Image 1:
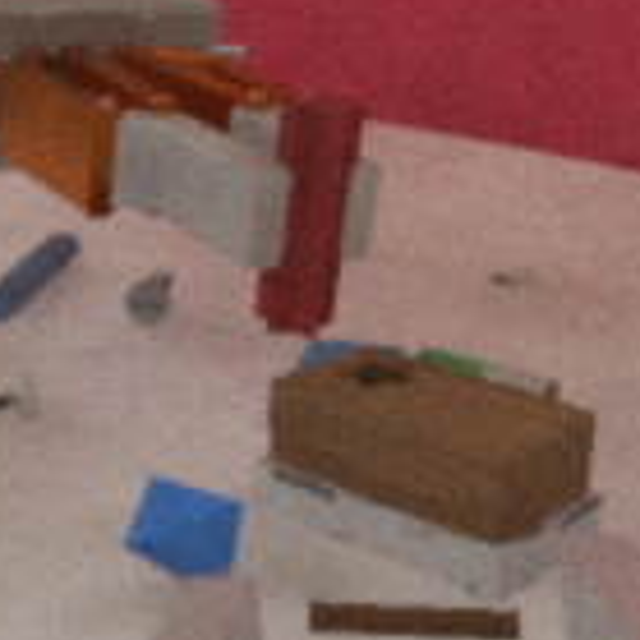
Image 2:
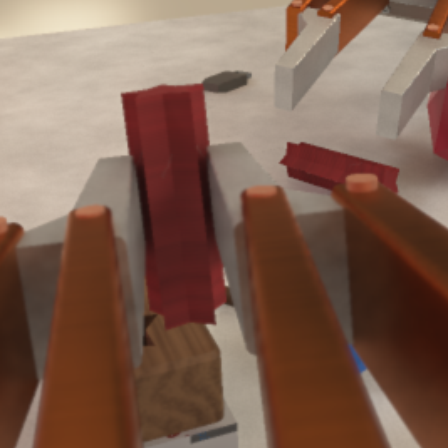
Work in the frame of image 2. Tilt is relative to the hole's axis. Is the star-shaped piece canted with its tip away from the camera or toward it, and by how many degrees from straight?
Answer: Tip toward the camera, 9°
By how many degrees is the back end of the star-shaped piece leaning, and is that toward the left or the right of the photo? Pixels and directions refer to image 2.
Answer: 2°, toward the left.
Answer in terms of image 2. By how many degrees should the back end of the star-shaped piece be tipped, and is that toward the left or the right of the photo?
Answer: 2°, toward the right.
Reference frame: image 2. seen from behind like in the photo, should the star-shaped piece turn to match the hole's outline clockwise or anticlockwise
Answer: anticlockwise
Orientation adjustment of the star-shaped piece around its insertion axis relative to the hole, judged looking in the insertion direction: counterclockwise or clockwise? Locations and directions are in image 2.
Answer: counterclockwise
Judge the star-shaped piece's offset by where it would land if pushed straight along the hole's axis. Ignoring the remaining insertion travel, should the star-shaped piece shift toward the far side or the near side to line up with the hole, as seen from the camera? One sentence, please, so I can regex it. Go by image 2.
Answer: It should shift toward the far side.
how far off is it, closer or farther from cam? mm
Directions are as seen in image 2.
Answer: closer, 11.8 mm
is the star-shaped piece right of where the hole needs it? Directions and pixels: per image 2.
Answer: yes
